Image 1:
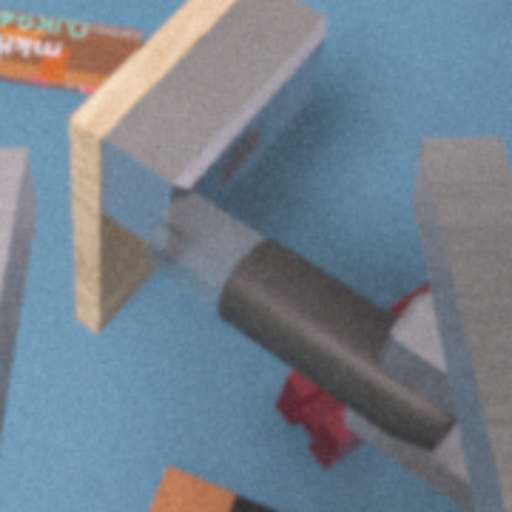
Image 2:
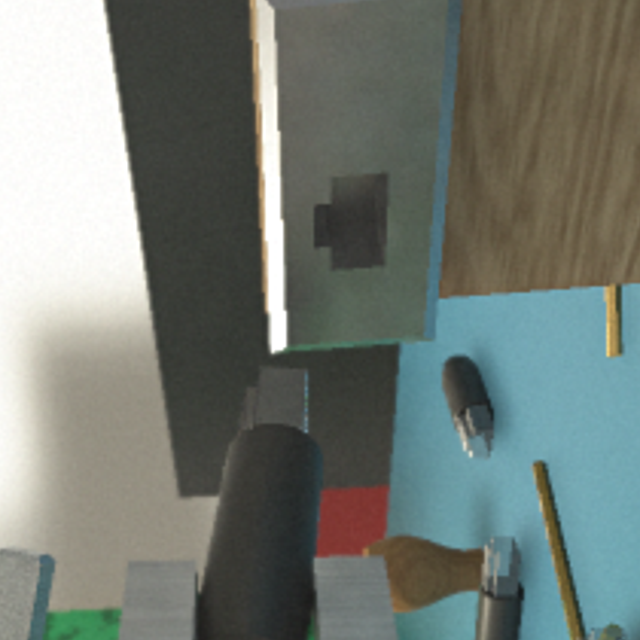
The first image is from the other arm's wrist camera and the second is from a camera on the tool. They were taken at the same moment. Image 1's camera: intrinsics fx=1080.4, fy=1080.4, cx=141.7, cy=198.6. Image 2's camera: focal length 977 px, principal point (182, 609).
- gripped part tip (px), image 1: (169, 226)
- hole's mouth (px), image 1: (240, 156)
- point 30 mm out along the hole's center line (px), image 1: (387, 250)
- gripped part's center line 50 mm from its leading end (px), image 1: (448, 412)
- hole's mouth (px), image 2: (359, 223)
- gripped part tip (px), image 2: (284, 401)
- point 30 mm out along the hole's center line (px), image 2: (383, 334)
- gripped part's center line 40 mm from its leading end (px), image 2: (256, 596)
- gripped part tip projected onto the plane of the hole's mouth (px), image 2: (283, 394)
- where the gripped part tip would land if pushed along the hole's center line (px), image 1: (159, 219)
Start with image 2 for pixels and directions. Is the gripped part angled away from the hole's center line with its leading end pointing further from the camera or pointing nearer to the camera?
nearer
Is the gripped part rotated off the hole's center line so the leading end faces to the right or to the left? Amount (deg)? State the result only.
right, 7.0°
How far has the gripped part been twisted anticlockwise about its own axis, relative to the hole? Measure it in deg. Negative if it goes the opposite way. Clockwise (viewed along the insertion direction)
-2.2
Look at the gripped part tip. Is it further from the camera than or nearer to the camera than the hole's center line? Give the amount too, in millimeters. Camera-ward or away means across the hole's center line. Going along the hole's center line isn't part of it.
further, 23.3 mm
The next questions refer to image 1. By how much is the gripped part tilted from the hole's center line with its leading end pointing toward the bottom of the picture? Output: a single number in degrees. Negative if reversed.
0.7
